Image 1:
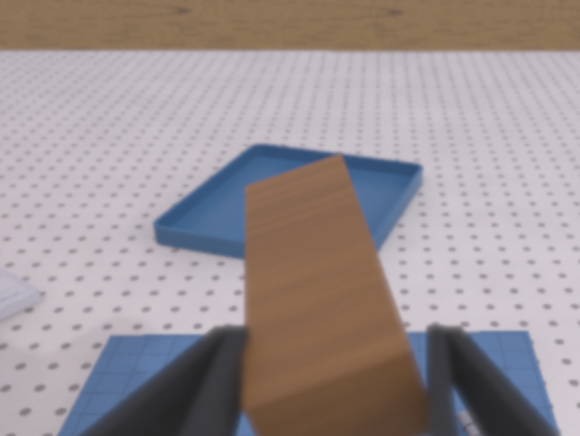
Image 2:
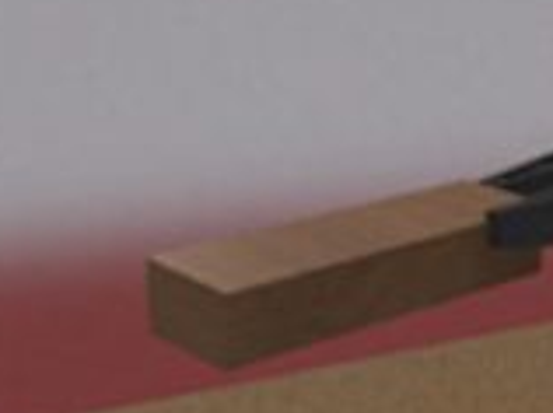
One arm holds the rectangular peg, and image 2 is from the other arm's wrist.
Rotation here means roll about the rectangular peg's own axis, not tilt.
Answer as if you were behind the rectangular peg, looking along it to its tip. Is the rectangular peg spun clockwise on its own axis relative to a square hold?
No

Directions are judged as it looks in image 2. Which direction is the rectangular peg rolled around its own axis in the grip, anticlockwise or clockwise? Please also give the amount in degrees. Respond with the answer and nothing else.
16 degrees clockwise

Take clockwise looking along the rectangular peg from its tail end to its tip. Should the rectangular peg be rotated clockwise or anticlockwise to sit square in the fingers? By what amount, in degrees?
16 degrees clockwise

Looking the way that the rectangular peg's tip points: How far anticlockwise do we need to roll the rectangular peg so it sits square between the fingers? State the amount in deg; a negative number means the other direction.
-16
